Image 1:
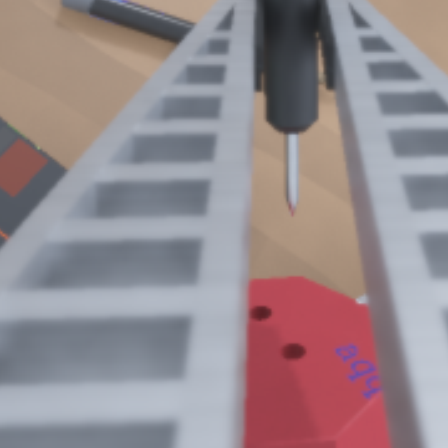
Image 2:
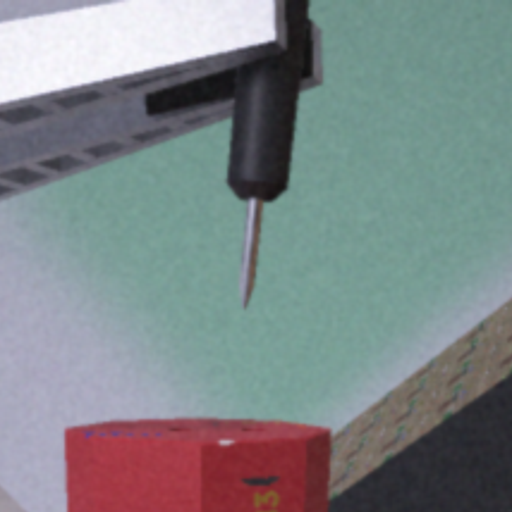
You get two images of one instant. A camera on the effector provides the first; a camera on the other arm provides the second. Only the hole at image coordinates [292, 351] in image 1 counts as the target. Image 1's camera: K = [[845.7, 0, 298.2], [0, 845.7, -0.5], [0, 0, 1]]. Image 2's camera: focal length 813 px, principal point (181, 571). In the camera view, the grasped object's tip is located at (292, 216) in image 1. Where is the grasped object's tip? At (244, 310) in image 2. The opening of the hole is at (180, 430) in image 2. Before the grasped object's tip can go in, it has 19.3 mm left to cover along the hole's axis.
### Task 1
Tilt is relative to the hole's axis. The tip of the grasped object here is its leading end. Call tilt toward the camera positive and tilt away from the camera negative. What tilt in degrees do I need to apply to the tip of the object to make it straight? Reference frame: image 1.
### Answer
-6°

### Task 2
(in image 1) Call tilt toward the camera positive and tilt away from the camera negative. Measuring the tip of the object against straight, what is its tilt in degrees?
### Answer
+6°

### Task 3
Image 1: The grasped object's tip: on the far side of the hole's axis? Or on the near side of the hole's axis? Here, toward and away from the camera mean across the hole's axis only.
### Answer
far side

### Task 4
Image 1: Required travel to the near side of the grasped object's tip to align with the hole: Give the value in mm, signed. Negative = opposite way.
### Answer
11.4
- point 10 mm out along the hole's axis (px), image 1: (292, 300)
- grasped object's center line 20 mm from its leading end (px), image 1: (291, 107)
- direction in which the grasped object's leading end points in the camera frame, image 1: [0.01, 0.99, 0.15]
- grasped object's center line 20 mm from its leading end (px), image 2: (258, 171)
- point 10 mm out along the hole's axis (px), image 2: (180, 369)
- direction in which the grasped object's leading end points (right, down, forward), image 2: [-0.09, 0.95, 0.30]
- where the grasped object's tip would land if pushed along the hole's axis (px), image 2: (241, 433)
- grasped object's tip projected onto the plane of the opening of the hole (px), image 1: (293, 311)
